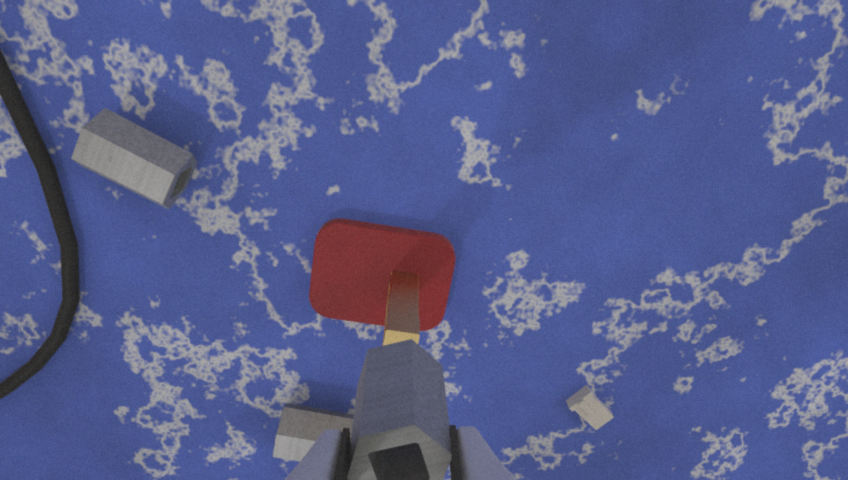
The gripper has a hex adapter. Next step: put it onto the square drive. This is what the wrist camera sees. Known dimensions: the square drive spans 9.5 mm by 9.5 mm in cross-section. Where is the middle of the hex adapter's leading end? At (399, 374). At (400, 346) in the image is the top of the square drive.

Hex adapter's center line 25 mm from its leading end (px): (399, 453)
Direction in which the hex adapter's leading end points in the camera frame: [-0.04, -0.39, 0.92]
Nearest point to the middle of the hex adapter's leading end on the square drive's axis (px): (398, 394)
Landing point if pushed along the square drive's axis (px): (401, 328)

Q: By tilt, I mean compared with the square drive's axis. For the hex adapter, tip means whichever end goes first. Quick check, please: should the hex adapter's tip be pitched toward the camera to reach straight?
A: No

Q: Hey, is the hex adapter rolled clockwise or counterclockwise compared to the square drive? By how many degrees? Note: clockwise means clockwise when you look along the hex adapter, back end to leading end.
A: Counterclockwise, 23.7°

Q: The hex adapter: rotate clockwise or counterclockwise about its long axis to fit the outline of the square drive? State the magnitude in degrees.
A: Clockwise, 23.7°

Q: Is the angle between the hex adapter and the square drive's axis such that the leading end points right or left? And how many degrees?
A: Left, 1.4°

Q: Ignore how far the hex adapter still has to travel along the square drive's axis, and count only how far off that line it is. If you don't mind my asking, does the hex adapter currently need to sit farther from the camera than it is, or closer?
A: farther
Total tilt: 2.8°
